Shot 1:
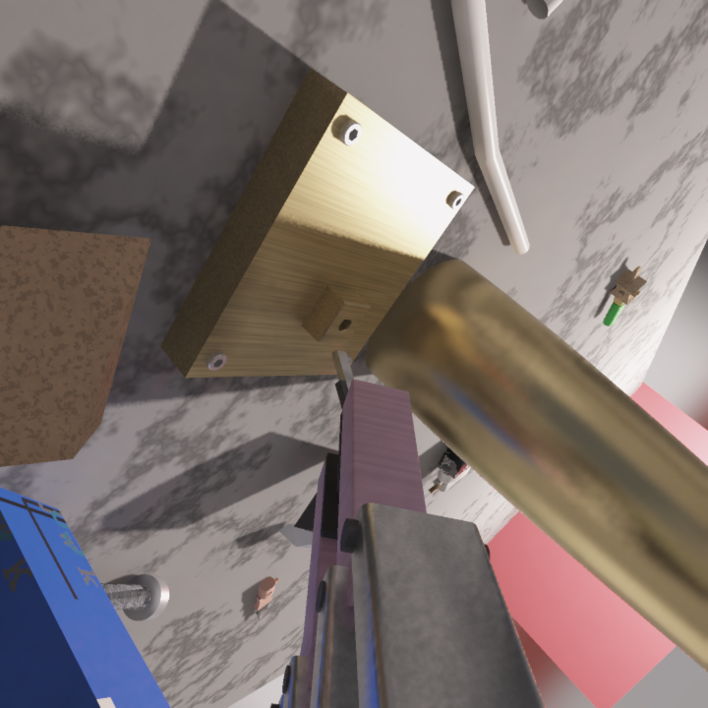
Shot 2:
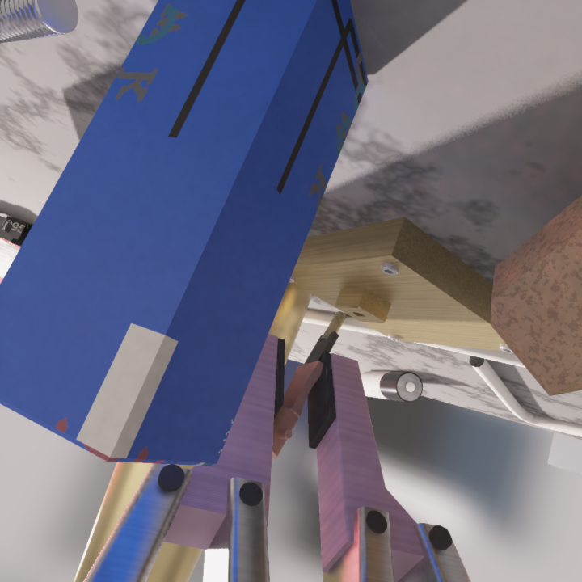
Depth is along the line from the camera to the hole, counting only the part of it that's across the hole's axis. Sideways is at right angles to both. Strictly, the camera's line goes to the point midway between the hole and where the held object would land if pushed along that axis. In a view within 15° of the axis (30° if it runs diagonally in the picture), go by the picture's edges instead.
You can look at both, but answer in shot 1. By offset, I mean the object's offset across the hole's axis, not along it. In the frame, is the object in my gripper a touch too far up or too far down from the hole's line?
down
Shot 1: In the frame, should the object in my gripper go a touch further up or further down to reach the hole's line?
up
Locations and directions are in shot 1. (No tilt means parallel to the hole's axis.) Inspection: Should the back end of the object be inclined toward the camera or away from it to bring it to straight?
The back end should be inclined 6.4° away from the camera.
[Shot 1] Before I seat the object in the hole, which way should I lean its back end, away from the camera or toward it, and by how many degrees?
Away from the camera, by 6.4 degrees.
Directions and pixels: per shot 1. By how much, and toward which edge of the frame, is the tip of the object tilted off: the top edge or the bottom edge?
24.7° toward the top edge
